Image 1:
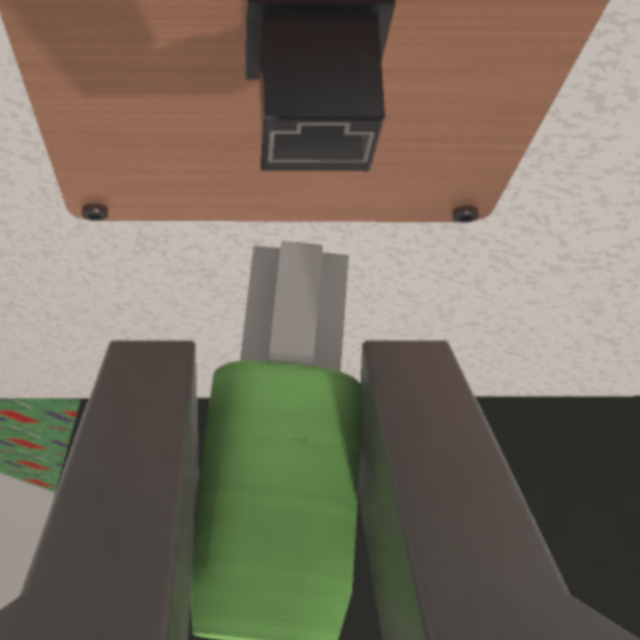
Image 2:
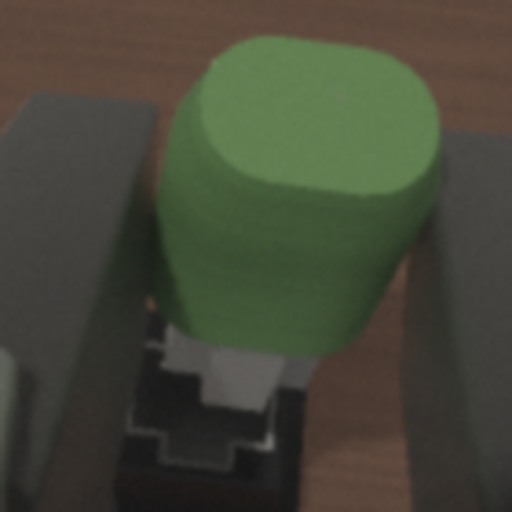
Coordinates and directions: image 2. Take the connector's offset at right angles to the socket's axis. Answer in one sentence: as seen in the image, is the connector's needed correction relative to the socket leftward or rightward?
Its needed correction is leftward.

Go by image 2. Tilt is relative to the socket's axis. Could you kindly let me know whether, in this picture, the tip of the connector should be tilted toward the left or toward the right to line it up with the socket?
The tip should be tilted toward the right.

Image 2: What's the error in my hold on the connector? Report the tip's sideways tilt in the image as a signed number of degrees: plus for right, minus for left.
-6°

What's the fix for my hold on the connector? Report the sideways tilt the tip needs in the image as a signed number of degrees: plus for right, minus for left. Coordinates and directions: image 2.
6°
